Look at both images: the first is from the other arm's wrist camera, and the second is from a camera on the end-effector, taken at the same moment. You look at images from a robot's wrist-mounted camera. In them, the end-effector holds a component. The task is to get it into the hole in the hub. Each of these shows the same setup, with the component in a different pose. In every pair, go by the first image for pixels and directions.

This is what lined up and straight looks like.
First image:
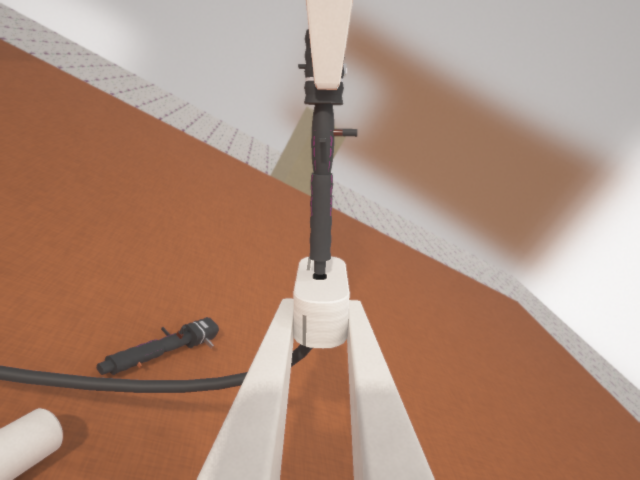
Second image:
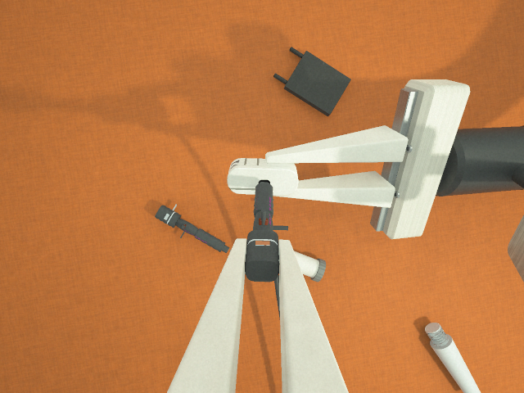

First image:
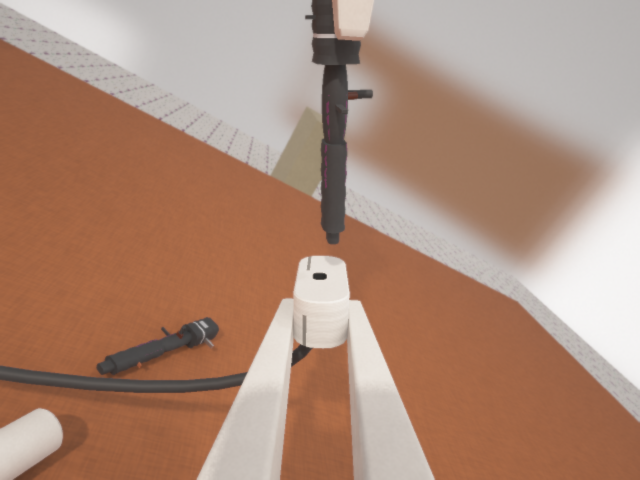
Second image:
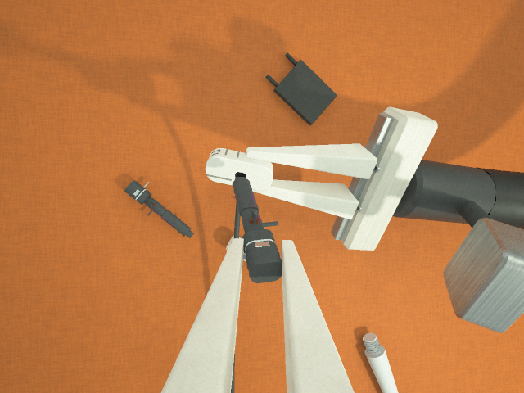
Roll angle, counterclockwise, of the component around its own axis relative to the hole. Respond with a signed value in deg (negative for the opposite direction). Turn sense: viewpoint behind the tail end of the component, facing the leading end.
+12

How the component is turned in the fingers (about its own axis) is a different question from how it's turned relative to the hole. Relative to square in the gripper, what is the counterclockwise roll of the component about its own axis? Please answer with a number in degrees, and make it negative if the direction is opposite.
0

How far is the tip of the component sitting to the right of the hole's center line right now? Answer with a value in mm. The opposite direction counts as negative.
+4.1

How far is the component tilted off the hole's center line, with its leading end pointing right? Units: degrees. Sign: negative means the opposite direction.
+1

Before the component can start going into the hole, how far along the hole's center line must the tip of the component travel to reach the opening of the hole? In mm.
13.5 mm

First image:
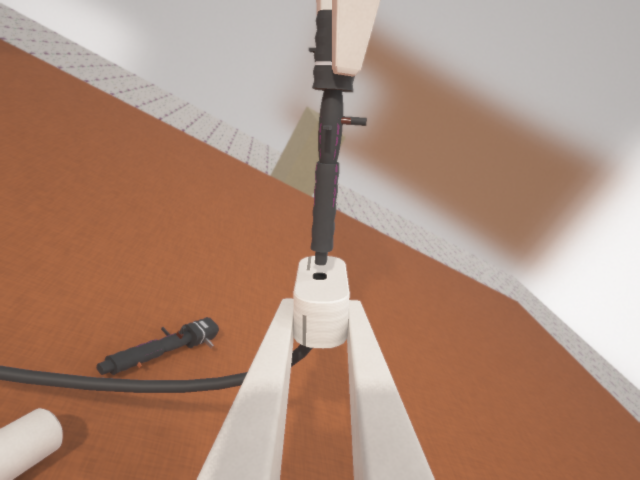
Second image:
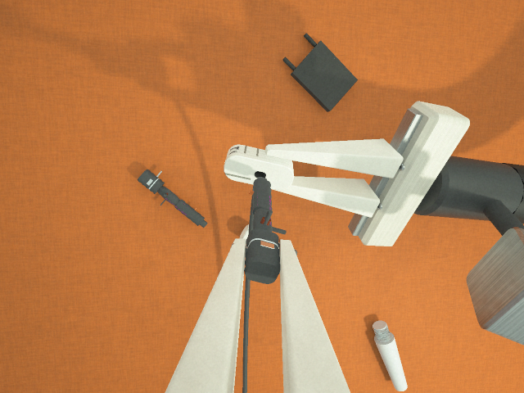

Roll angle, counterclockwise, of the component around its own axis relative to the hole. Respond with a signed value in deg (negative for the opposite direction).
-7

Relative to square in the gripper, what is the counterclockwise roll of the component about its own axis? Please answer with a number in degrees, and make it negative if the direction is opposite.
-19

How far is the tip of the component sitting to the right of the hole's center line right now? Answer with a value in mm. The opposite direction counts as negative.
+0.3

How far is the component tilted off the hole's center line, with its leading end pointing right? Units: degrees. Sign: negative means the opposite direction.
-3

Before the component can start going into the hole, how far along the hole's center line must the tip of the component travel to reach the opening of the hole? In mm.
5.8 mm

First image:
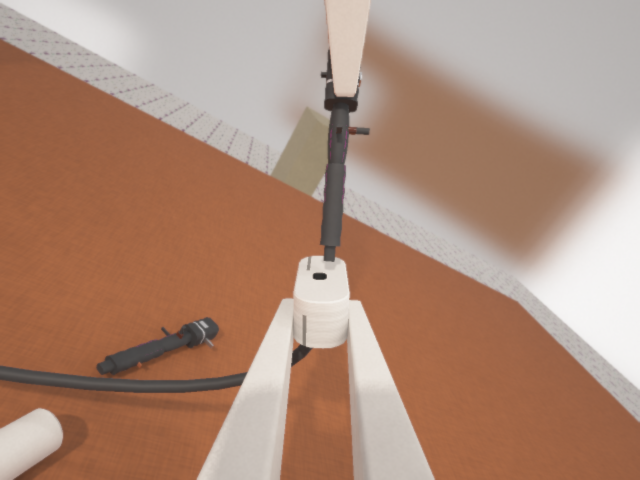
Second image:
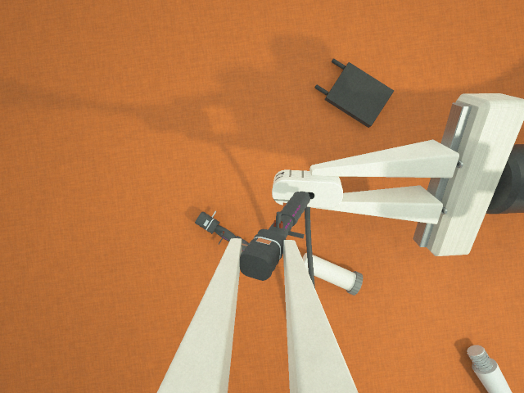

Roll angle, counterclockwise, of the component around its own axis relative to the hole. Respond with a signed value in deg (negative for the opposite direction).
-1

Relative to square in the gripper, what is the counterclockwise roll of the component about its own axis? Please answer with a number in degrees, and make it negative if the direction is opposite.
-1

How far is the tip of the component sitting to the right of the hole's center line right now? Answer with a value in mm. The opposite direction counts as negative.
+3.2

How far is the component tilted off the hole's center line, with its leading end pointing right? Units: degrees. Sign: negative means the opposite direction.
-3

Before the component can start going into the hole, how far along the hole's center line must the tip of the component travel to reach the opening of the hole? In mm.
4.7 mm

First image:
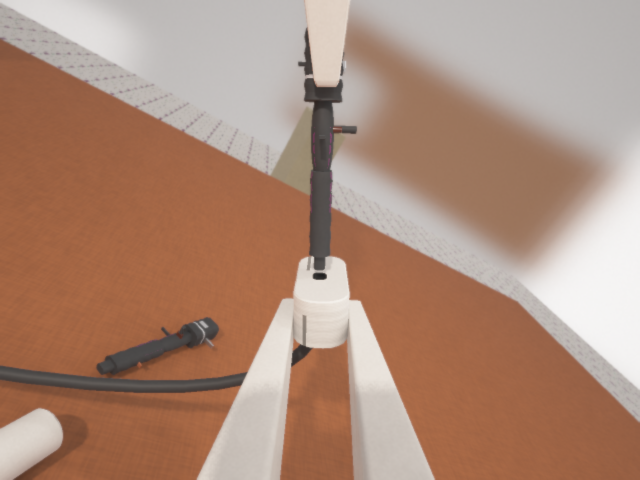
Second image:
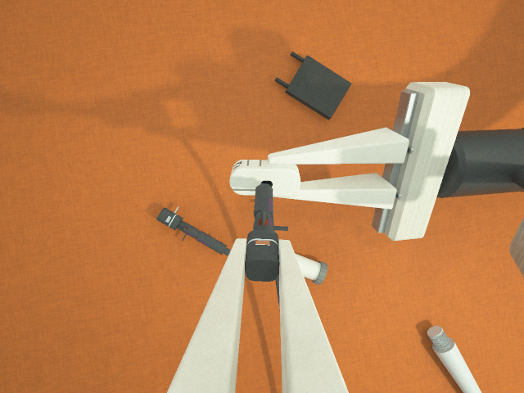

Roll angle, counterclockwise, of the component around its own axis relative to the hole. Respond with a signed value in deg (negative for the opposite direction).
0

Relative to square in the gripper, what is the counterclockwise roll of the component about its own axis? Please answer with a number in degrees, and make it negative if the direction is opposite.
0

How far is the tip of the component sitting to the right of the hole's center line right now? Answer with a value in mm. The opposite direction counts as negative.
-0.2

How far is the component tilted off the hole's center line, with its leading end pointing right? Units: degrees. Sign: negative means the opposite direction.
0

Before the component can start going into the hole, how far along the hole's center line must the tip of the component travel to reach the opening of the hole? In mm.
2.8 mm

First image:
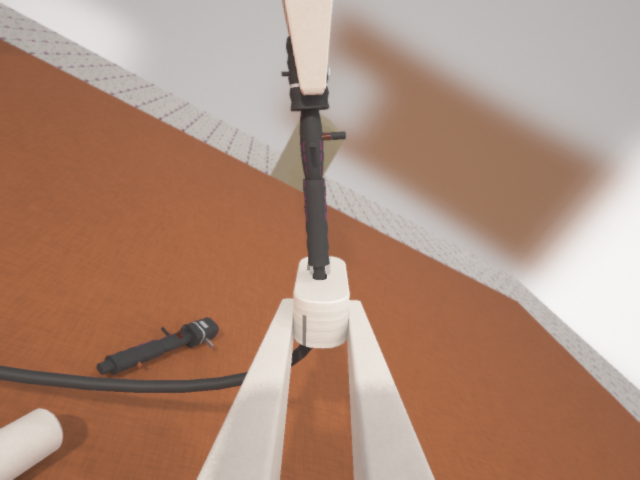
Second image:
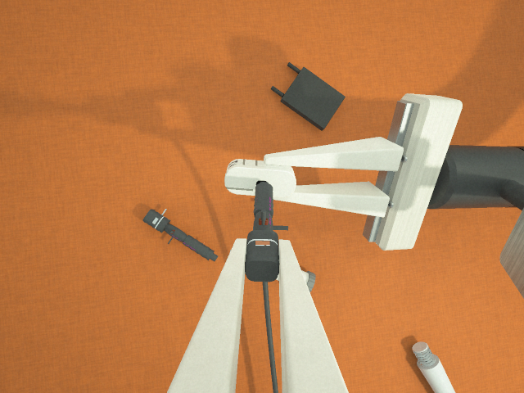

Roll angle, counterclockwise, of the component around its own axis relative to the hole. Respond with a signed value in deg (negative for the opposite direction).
+4

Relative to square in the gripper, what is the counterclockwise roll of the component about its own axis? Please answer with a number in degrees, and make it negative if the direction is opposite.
0

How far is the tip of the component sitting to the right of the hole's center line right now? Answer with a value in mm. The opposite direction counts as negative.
-0.1

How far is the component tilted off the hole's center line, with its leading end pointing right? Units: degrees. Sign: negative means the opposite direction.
+4

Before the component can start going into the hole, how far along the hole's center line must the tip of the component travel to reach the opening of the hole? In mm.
0.3 mm
